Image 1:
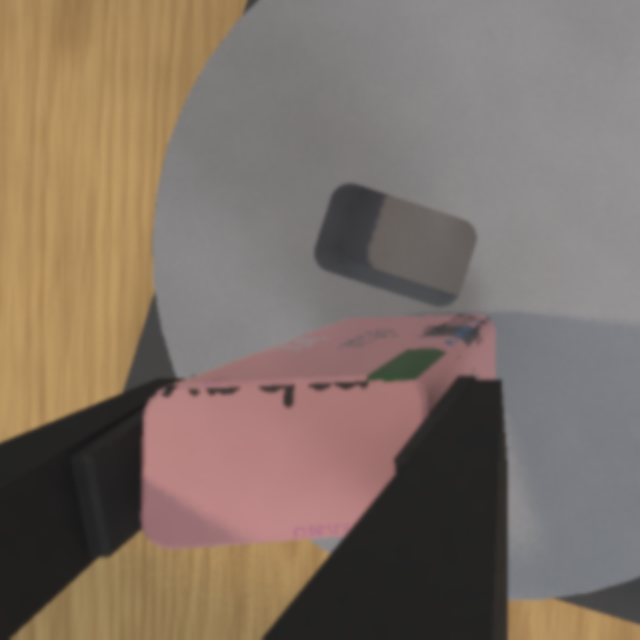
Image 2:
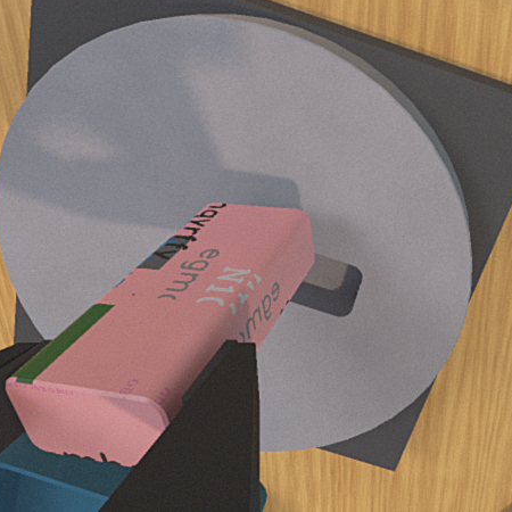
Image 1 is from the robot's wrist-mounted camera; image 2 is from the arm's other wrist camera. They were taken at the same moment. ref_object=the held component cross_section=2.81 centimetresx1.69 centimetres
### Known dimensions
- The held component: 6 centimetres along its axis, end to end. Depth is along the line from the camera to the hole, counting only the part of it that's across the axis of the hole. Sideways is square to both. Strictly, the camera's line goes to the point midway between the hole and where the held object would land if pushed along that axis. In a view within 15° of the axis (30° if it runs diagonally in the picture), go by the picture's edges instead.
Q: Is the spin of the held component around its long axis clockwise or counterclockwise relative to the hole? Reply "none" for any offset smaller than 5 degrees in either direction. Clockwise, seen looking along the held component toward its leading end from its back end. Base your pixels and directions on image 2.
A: Counterclockwise
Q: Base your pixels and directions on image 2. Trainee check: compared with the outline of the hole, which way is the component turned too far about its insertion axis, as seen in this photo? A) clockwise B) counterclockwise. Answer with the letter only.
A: B
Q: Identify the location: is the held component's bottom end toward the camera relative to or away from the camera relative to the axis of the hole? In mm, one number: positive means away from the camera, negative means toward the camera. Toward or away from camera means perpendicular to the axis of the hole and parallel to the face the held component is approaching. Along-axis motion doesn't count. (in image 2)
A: -13
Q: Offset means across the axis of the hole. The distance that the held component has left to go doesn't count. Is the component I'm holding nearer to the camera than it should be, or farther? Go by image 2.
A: It's nearer than it should be.
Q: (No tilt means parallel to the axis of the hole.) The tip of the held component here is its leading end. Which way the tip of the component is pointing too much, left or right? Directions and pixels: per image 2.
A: It points too much to the right.
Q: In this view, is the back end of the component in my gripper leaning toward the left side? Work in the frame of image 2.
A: Yes
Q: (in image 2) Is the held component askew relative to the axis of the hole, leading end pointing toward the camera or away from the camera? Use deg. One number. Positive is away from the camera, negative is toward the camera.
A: -9
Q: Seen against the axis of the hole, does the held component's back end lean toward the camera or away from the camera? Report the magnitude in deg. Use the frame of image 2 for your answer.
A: 9 degrees away
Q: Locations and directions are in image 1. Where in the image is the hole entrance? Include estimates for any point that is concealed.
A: (395,245)
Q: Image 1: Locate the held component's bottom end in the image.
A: (415,362)
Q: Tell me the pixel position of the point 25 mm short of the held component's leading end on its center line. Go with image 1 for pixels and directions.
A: (377,391)
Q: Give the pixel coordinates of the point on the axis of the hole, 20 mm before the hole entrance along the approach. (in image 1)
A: (350,260)
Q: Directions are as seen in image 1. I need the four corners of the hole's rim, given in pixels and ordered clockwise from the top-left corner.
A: (337,177), (482,225), (453,312), (308,265)
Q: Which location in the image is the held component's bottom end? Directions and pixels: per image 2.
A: (260,234)
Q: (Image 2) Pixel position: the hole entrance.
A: (308,279)
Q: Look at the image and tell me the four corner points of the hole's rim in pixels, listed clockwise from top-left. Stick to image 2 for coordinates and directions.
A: (266,237), (365,269), (348,320), (253,289)
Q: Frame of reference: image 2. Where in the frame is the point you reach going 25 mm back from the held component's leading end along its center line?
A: (209,293)
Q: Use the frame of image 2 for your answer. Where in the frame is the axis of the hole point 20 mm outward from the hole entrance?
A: (289,319)
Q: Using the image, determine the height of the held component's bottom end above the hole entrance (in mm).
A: 12
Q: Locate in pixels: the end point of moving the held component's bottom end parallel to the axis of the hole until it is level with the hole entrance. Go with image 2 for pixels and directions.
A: (275,215)
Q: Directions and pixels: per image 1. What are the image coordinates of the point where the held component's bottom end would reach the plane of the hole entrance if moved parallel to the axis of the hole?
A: (437,345)
